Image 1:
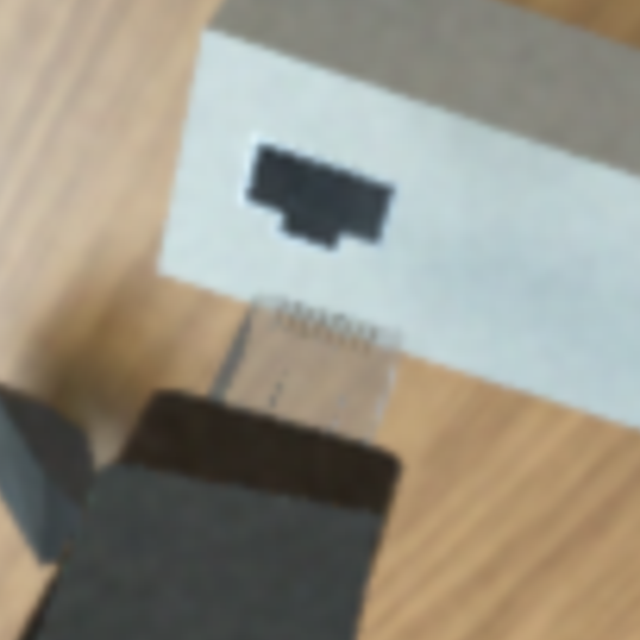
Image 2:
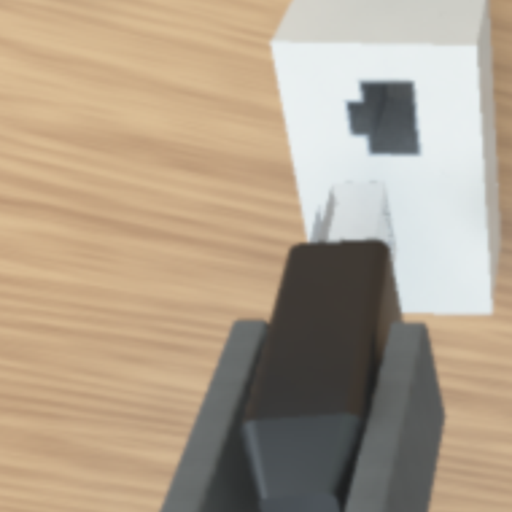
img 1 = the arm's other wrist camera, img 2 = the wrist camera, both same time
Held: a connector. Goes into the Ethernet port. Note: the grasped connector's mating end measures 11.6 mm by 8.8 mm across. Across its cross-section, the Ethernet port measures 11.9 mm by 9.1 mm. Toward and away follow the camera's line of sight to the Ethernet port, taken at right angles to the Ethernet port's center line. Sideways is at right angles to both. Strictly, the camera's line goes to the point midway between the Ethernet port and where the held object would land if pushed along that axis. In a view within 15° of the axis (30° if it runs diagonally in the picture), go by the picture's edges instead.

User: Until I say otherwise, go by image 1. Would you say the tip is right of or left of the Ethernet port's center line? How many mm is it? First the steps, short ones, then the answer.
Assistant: Tip at (325, 342), Ethernet port at (318, 193)
Gap along the axis ≈ 15.0 mm
Pushed straight in, it lands at (376, 225)
Its miss has a component of 65.4 px right
Scale that way ≈ 12.14 px/mm
Offset = 65.4 / 12.14 = 5.4 mm
=> right, 5.4 mm
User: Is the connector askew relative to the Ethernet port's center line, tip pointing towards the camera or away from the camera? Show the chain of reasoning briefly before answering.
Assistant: If it were straight, the connector would be seen about 45° from end-on
It's seen about 41° from end-on
Its tail end leans 45 - 41 = 4° towards the camera, so its tip points away from the camera
=> away
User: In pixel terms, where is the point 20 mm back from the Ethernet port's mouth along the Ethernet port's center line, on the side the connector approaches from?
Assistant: (242, 350)
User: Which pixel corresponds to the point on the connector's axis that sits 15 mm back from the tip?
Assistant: (269, 471)
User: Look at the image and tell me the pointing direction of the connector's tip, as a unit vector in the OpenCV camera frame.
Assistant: [0.07, -0.56, 0.83]
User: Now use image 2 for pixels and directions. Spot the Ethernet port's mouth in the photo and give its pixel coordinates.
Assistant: (390, 119)
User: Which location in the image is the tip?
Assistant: (365, 216)
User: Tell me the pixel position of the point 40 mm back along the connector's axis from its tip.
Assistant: (318, 470)
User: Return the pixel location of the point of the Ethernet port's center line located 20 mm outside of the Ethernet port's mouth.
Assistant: (364, 208)
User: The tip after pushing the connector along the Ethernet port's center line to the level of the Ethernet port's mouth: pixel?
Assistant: (384, 150)
